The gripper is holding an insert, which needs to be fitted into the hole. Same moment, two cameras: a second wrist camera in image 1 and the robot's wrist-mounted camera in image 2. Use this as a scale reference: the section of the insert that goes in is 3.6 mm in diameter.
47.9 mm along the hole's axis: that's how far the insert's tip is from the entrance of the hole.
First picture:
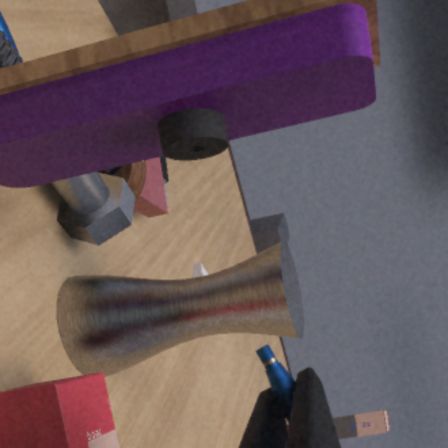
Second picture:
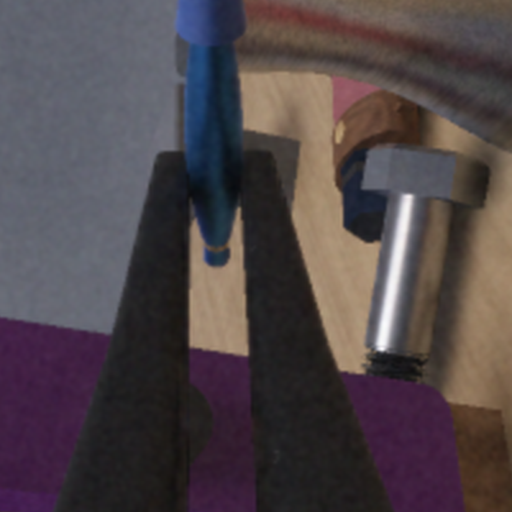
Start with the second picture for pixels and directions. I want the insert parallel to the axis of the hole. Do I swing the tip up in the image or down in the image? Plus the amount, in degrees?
Up, 8°
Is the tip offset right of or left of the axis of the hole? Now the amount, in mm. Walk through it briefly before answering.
Tip at x=216, y=258, hole at x=170, y=417
Gap along the axis ≈ 47.9 mm
Pushed straight in, it lands at x=129, y=405
Its miss has a component of 41.1 px left
Scale that way ≈ 5.77 px/mm
Offset = 41.1 / 5.77 = 7.1 mm
=> Left, 7.1 mm
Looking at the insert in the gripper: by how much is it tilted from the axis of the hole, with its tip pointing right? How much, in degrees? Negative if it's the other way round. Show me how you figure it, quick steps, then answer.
Tip at x=216, y=258
30 mm back along its center line: x=212, y=89
If it were straight, that would be at x=295, y=124
The difference has a component of 78.6 px left
At about 8.22 px/mm, that's 78.6 / 8.22 = 9.6 mm
Its rear end leans asin(9.6 / 30) = 19° that way, so its tip points right
=> 19
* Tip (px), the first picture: x=261, y=347
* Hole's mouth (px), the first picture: x=195, y=149
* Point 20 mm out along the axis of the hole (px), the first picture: x=211, y=235
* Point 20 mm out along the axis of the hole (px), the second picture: x=205, y=364
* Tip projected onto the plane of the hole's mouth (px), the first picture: x=226, y=143
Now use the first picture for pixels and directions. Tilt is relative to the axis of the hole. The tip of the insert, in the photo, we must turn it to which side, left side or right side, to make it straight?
right
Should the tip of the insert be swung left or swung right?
It should be swung right.
